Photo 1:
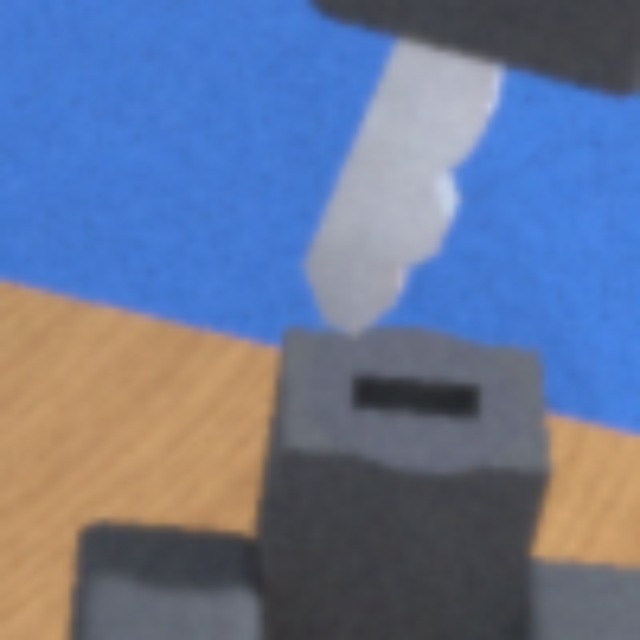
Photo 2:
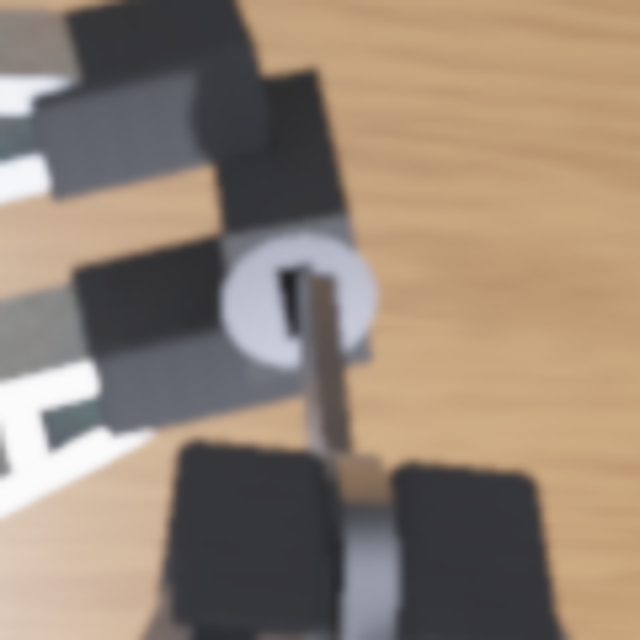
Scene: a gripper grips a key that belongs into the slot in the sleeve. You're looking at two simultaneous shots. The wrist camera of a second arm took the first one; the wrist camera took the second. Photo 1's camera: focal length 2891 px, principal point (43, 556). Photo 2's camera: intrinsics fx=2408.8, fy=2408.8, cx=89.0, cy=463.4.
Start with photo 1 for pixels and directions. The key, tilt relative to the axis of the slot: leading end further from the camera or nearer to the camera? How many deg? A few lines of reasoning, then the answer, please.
If it were straight, the key would be seen about 52° from end-on
It's seen about 51° from end-on
Its rear end leans 52 - 51 = 1° nearer to the camera, so its leading end points further from the camera
Answer: 1° further
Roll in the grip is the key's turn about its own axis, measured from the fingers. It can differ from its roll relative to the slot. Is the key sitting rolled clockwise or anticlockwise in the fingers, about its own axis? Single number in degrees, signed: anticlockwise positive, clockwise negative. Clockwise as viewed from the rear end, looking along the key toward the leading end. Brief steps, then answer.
Across its leading end, its midline runs from (329, 309) to (362, 323)
Square in the fingers, that would run from (329, 309) to (362, 323)
So it's rolled about 0°
Answer: 0
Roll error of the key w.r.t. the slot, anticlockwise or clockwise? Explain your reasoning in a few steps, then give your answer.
Across its leading end, its midline runs from (329, 309) to (362, 323)
Matched to the slot, that would run from (329, 312) to (362, 320)
So it's rolled about 16° clockwise
Answer: Clockwise
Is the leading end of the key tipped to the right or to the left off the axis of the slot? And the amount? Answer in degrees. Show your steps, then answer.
Leading end at (345, 316)
10 mm back along its center line: (407, 176)
If it were straight, that would be at (372, 163)
The difference has a component of 37.1 px to the right
At about 19.67 px/mm, that's 37.1 / 19.67 = 1.9 mm
Its rear end leans asin(1.9 / 10) = 11° that way, so its leading end points to the left
Answer: 11° left
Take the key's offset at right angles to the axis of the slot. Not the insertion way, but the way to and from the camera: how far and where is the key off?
0.8 mm too far from the camera
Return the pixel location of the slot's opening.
(415, 397)
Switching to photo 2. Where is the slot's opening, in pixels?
(299, 301)
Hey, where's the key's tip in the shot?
(313, 279)
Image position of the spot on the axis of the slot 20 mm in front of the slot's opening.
(325, 447)
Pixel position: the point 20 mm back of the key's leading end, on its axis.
(330, 468)
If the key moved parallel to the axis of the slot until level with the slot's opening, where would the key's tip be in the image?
(308, 253)
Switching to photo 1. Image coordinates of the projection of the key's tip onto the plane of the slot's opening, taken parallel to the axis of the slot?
(335, 374)
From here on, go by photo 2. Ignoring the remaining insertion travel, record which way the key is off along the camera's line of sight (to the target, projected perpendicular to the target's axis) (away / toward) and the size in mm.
Toward, 4.3 mm
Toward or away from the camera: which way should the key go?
Away from the camera
